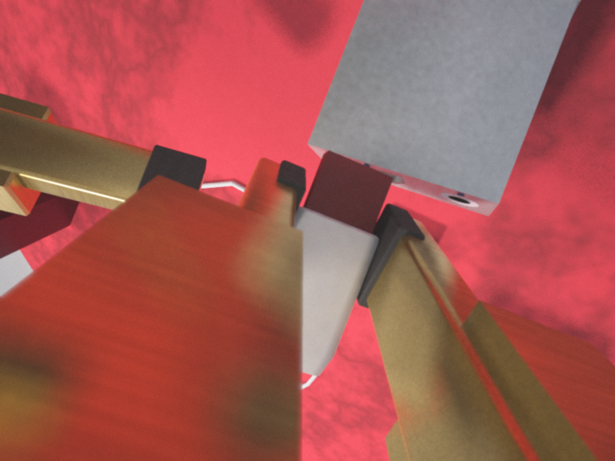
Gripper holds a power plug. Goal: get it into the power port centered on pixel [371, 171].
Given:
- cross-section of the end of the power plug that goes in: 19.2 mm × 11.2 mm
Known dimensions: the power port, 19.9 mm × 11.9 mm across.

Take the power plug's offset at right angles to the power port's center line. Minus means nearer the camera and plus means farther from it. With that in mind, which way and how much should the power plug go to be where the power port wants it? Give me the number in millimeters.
+18.9 mm
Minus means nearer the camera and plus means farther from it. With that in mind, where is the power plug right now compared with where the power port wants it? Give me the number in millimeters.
-18.9 mm
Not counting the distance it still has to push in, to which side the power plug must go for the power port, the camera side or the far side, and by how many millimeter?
To the far side, 18.9 mm.
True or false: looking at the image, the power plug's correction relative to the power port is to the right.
True
